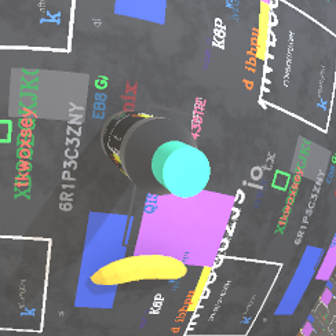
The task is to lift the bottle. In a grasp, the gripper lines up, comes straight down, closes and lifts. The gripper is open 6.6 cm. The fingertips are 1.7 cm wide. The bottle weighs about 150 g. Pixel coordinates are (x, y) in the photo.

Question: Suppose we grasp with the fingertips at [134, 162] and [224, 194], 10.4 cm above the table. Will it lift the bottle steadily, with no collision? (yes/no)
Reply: yes
